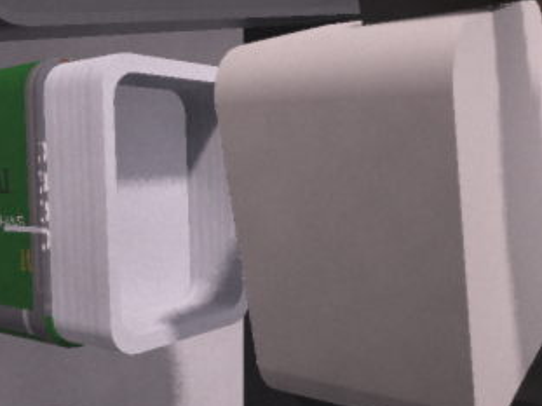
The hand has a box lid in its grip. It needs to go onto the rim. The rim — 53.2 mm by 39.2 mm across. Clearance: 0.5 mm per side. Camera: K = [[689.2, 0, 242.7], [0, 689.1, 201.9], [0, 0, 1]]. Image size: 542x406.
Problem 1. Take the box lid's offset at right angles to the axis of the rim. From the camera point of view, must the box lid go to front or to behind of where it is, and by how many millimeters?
To front, 4 mm

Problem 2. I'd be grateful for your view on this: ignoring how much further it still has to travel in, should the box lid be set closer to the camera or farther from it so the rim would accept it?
closer

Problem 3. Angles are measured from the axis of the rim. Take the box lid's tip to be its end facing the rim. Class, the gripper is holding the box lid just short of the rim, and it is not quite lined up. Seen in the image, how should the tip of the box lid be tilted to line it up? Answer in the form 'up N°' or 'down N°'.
down 2°

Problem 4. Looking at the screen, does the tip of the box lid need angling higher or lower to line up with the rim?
Lower

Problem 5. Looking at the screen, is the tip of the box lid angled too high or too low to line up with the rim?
Too high

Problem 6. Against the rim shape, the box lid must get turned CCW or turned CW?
CW

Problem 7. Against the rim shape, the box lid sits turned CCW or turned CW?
CCW

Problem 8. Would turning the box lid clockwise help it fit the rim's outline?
Yes.

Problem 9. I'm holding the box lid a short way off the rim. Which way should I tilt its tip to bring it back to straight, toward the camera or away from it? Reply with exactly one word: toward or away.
away
